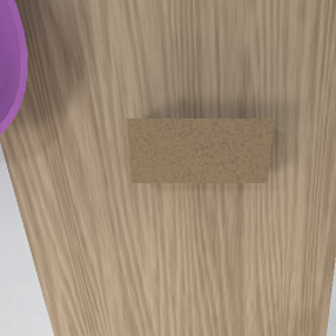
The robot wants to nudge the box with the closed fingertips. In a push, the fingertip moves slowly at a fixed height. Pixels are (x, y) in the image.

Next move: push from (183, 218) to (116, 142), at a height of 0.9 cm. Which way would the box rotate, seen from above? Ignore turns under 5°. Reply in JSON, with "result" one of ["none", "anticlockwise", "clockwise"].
{"result": "clockwise"}
